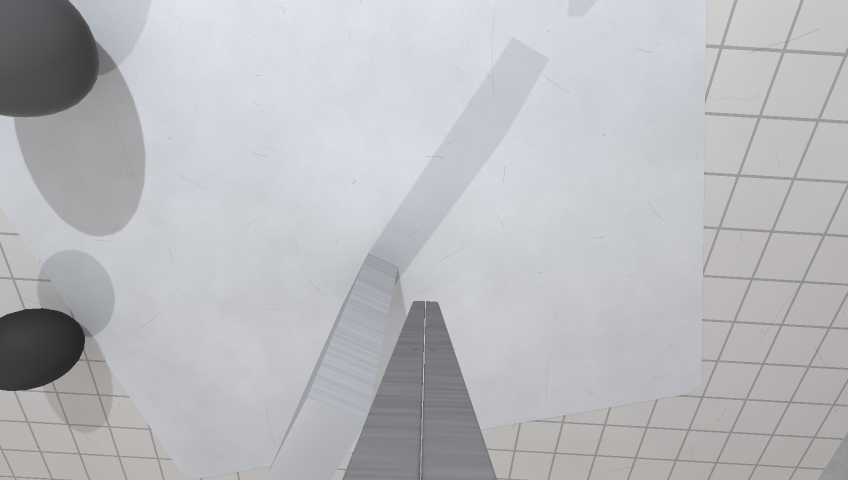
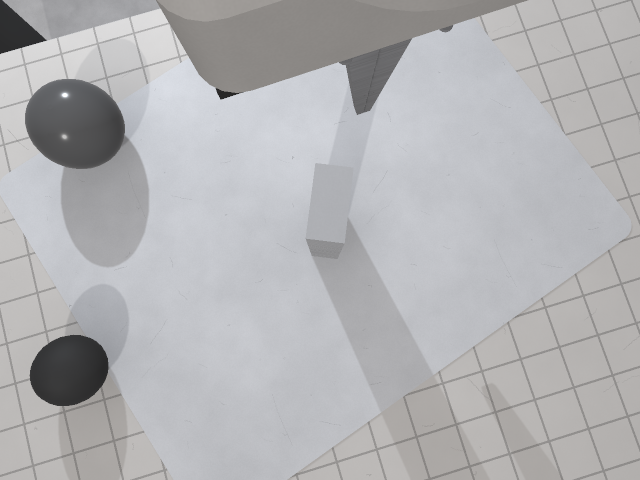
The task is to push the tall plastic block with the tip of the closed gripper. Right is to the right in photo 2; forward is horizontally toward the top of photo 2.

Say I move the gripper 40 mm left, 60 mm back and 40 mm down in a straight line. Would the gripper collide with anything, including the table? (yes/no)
yes
